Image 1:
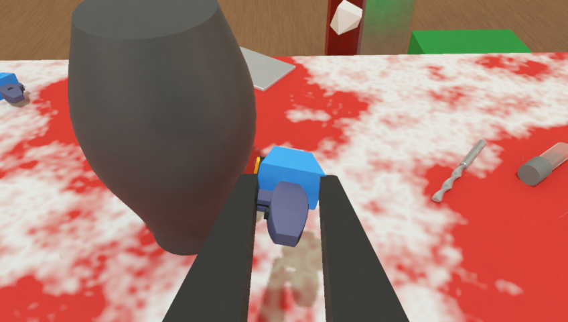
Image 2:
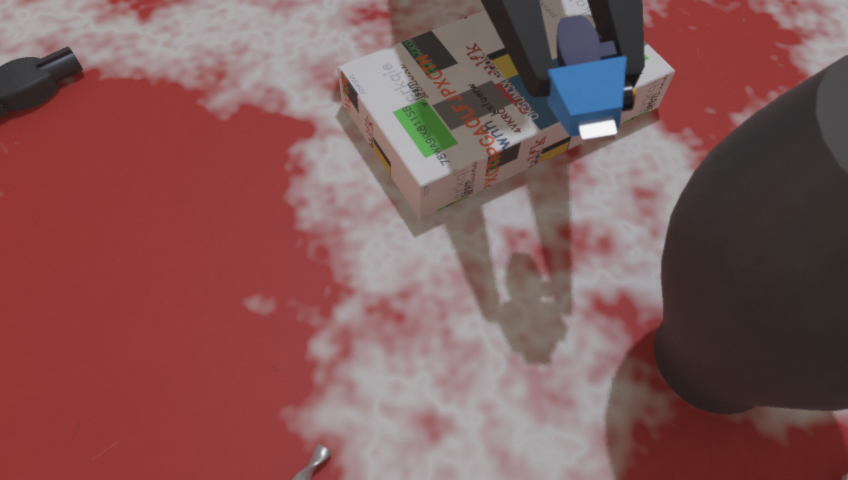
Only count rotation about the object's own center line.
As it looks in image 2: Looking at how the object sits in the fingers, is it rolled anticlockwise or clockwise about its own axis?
Anticlockwise
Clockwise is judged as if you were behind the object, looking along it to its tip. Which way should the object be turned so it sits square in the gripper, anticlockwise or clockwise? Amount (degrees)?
11 degrees anticlockwise
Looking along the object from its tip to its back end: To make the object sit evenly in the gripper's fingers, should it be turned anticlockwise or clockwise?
Clockwise
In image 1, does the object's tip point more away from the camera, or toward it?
Away
